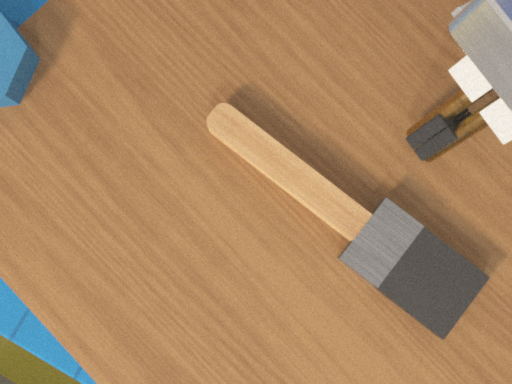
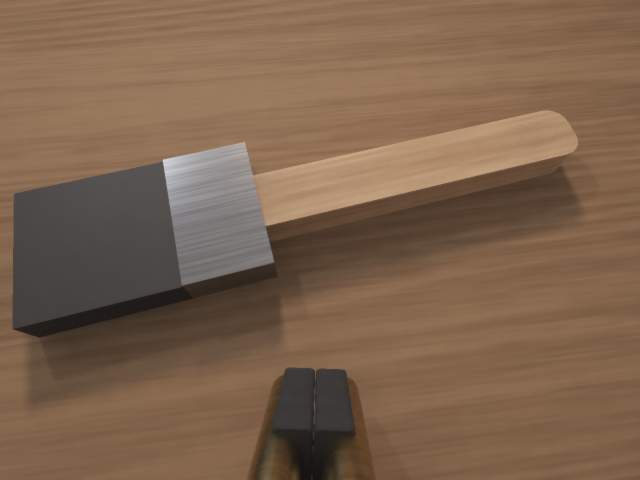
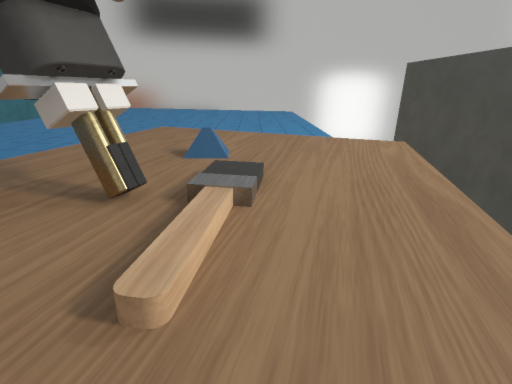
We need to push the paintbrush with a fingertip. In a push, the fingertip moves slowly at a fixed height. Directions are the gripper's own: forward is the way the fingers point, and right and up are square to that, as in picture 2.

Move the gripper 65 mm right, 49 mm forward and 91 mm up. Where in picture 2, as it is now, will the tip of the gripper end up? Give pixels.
(506, 103)

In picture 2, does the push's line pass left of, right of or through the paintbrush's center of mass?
Right of it

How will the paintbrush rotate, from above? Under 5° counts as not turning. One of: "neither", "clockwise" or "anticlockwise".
anticlockwise

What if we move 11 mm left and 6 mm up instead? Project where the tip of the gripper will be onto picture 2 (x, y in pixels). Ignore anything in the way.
(274, 385)

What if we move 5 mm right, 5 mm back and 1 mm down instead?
(335, 424)

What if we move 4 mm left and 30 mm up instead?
(302, 294)
